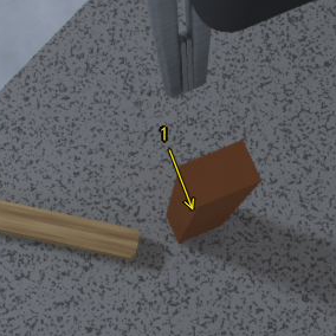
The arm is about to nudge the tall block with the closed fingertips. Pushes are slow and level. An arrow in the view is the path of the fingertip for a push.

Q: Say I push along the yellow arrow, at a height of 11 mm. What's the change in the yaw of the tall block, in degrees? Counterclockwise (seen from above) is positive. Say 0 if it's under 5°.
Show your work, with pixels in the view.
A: The push goes from (169, 149) to (192, 208).
In the view, it goes mostly down.
The center of mass is at (204, 201). Projected to the push's height, it's at (195, 217).
The push's line passes through the center of mass.
Pushing down, through the center of mass, slides it with almost no turn.
Answer: 0
